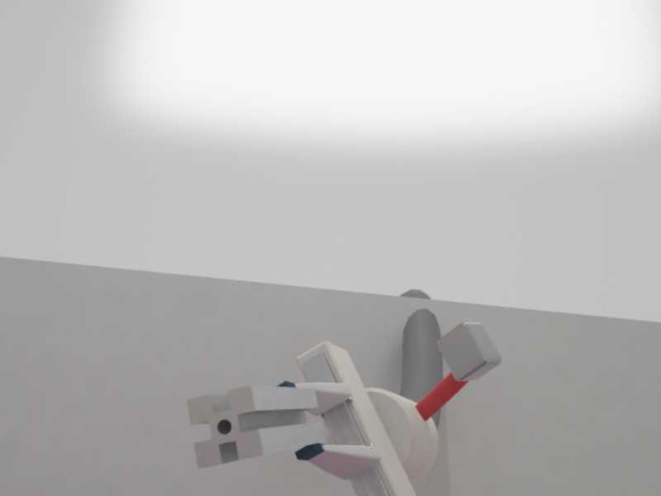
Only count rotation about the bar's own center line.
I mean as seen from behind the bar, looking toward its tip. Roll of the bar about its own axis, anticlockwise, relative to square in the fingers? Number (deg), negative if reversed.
+15

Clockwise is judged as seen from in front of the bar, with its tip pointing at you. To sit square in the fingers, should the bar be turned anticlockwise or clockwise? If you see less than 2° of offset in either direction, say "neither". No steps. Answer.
anticlockwise

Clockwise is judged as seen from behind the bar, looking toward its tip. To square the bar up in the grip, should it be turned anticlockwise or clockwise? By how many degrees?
clockwise, 15°

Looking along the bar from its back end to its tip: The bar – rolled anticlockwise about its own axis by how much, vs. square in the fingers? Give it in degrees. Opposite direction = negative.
+15
